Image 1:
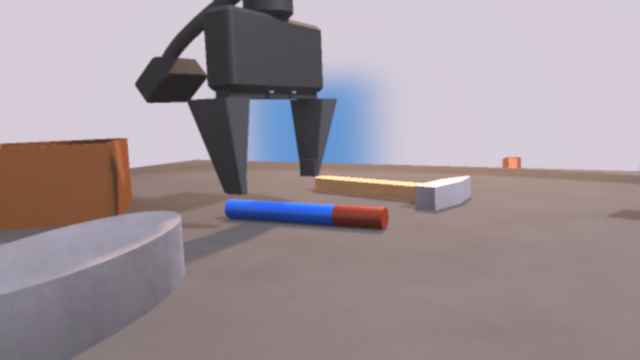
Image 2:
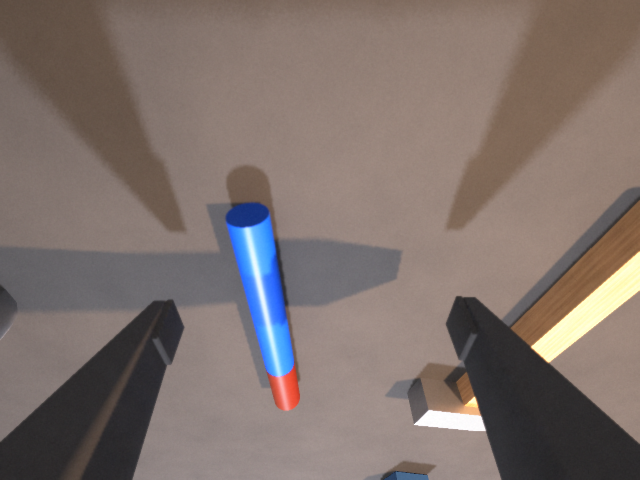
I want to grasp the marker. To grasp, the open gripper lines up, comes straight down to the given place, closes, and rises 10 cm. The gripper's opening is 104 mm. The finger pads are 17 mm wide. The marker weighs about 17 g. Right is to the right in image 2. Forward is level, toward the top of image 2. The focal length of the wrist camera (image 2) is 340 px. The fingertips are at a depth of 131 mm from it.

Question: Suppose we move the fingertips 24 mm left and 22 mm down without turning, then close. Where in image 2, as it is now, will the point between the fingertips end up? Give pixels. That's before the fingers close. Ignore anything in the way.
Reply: (259, 272)

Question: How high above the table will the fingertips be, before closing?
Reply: 6 mm

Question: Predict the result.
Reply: It's held firmly, and lifts cleanly.
